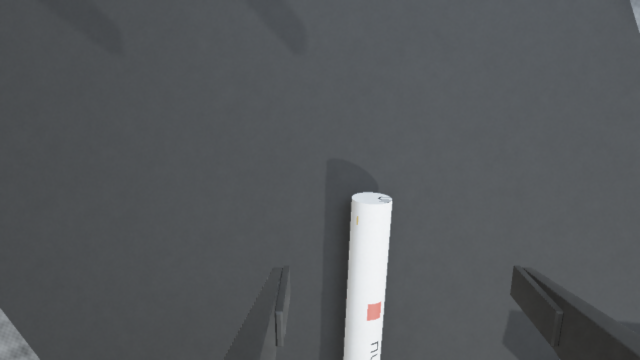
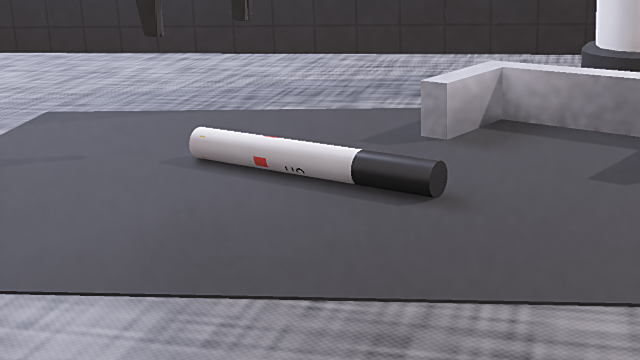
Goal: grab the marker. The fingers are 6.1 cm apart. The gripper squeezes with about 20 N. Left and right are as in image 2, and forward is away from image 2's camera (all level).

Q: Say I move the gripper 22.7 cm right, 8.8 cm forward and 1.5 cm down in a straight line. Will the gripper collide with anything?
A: No.
